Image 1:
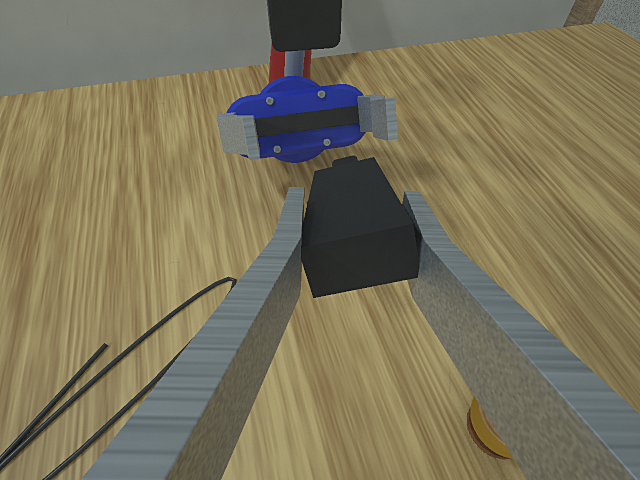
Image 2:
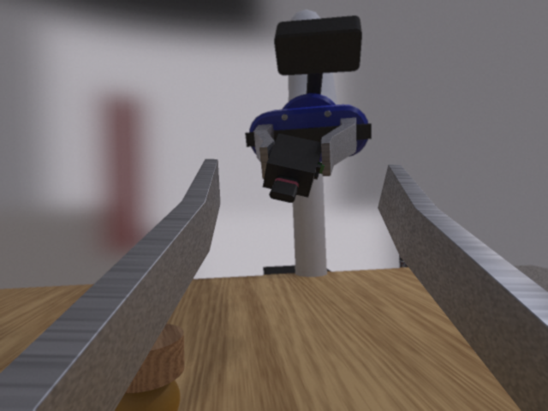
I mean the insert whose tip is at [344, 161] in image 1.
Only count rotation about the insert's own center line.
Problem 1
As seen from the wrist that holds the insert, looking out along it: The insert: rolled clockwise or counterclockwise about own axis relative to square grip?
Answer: Counterclockwise
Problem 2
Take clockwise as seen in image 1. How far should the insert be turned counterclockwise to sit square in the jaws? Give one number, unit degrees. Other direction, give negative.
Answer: -16
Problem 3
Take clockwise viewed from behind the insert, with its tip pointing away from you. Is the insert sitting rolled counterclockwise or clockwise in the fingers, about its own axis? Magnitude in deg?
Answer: Counterclockwise, 16°
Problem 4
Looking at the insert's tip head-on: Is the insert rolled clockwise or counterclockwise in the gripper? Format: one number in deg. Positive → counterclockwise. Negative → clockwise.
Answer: -16
